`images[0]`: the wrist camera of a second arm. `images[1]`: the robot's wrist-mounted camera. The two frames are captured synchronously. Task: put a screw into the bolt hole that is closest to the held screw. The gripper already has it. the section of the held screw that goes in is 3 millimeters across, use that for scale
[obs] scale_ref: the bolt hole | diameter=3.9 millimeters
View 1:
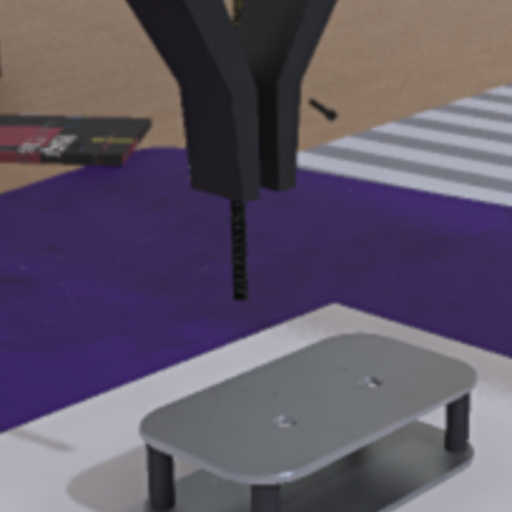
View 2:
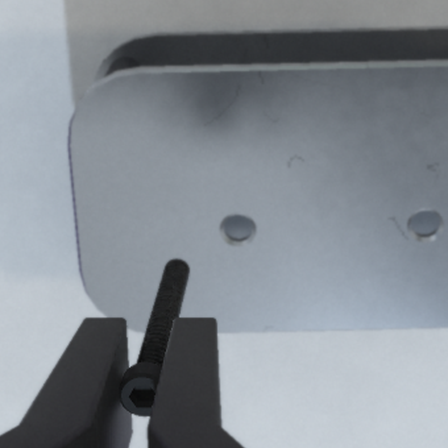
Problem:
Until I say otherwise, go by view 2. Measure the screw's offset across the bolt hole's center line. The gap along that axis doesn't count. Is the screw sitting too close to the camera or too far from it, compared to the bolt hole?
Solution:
Too close

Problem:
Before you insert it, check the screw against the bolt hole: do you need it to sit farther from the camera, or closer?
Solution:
Farther

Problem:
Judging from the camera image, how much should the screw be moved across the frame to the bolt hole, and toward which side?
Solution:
6.3 mm toward the right

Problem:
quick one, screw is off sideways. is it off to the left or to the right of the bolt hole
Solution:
to the left

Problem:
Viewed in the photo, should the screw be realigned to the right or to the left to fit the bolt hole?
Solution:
Right
